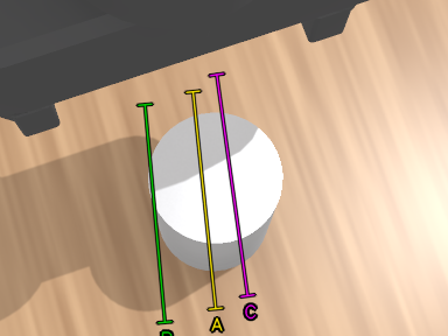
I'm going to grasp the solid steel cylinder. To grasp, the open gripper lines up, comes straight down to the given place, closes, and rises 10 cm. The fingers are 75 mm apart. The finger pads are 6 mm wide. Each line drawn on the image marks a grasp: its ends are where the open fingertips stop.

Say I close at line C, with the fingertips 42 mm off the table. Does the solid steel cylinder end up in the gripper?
Yes
